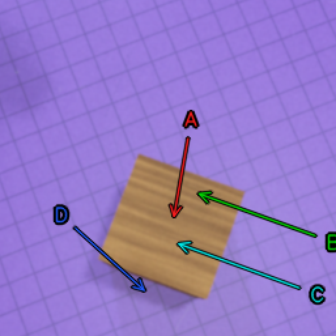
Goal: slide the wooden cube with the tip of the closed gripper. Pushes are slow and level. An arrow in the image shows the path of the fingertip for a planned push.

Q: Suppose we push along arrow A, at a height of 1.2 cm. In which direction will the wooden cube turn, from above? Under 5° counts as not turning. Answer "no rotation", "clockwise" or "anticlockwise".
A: no rotation
